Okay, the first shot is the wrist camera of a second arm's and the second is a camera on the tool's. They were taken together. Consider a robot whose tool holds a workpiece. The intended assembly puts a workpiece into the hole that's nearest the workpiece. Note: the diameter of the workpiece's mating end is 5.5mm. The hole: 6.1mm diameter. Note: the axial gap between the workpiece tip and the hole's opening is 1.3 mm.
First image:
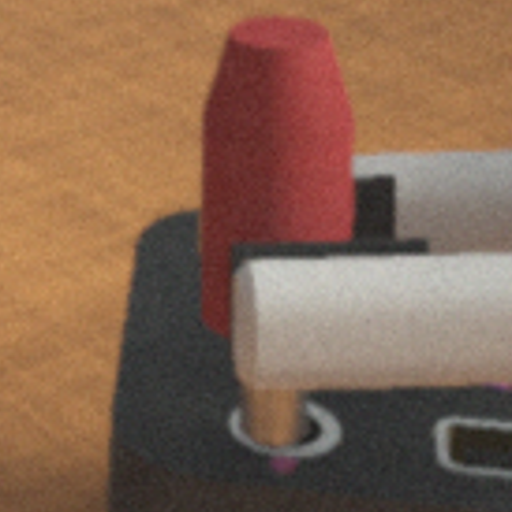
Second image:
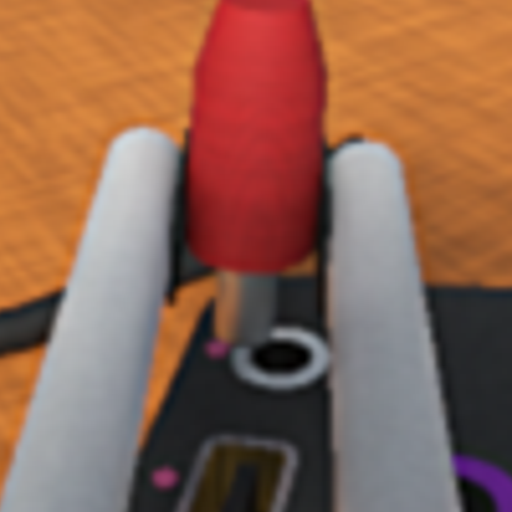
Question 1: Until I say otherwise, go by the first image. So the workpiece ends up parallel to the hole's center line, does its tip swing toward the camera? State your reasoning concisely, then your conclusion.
If it were straight, the workpiece would be seen about 58° from end-on
It's seen about 61° from end-on
Its top leans 61 - 58 = 3° away from the camera, so its tip points toward the camera
Answer: no
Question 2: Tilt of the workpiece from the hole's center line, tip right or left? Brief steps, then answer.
Tip at (273, 436)
30 mm back along its center line: (277, 93)
If it were straight, that would be at (297, 103)
The difference has a component of 20.5 px left
At about 13.29 px/mm, that's 20.5 / 13.29 = 1.5 mm
Its top leans asin(1.5 / 30) = 3° that way, so its tip points right
Answer: right
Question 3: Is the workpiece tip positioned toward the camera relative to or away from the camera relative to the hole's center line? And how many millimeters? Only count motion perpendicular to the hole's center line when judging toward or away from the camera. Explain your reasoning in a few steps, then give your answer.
The first image: tip at (273, 436), hole at (285, 427)
The second image: tip at (243, 336), hole at (280, 357)
Let g be the gap along the axis, d the offset away from the first image's camera, and s the offset to the right in the first image
s ≈ -0.9 mm
In the first image it looks -0.9 mm out along the axis: 0.85 g + 0.53 d = -0.9
In the second image it looks -3.4 mm across the axis (right is positive): 0.98 d - 0.21 s = -3.4
Solving: g = 1.2 mm, d = -3.7 mm
Answer: toward, 3.7 mm
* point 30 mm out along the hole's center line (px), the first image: (309, 100)
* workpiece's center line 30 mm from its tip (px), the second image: (262, 52)
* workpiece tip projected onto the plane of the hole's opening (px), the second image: (244, 346)
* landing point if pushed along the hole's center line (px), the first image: (272, 450)
